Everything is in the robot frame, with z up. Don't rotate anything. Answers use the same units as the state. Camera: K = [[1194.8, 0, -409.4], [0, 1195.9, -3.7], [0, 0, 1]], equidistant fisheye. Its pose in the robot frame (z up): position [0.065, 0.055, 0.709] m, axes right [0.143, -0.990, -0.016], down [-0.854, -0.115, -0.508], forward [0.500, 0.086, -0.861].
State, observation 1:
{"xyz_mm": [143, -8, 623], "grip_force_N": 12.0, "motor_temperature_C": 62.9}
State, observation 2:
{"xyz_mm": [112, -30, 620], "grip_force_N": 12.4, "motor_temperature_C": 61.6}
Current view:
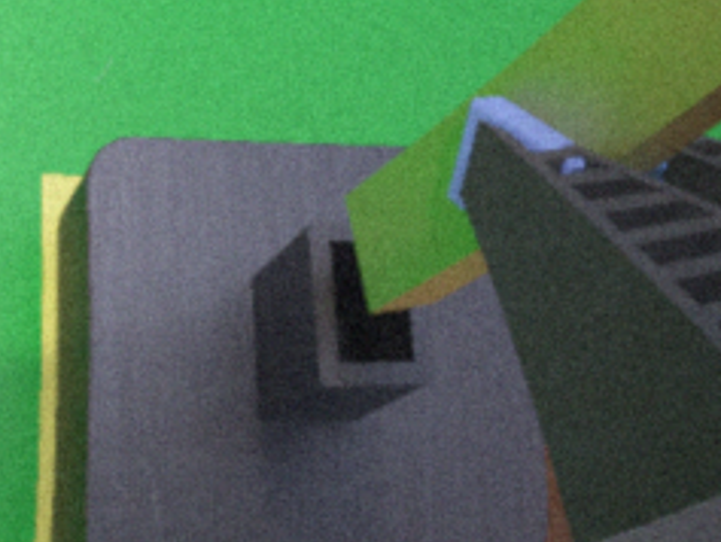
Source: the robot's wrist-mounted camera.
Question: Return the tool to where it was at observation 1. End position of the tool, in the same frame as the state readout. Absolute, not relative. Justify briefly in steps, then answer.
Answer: Now at [112, -30, 620]
Move by [31, 22, 3]
x: 112 + 31 = 143
y: -30 + 22 = -8
z: 620 + 3 = 623
So: [143, -8, 623]

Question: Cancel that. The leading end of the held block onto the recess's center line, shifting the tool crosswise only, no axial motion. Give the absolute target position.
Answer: [109, -32, 620]

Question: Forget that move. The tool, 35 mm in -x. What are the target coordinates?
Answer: [77, -30, 620]
